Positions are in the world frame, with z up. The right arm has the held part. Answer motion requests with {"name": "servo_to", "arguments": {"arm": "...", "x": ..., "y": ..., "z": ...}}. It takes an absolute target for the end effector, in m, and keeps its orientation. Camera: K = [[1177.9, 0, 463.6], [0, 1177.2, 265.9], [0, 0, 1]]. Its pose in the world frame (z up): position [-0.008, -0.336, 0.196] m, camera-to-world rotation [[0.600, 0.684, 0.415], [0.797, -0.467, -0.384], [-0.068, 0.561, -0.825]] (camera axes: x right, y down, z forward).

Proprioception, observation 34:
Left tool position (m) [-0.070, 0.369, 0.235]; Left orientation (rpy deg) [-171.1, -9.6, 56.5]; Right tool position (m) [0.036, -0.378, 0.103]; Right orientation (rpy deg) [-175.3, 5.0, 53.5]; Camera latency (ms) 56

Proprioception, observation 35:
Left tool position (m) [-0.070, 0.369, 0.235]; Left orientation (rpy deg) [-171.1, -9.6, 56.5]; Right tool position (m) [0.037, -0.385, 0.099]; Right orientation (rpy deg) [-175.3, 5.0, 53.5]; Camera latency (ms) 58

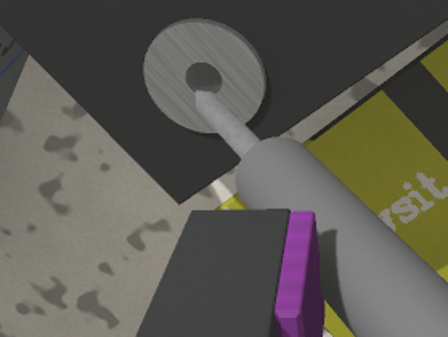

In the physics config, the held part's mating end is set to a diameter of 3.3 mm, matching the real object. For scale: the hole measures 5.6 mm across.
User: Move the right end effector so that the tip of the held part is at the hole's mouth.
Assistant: {"name": "servo_to", "arguments": {"arm": "right", "x": 0.038, "y": -0.388, "z": 0.089}}
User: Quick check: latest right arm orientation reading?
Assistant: [-175.3, 5.0, 53.5]
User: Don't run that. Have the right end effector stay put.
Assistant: {"name": "servo_to", "arguments": {"arm": "right", "x": 0.037, "y": -0.385, "z": 0.099}}
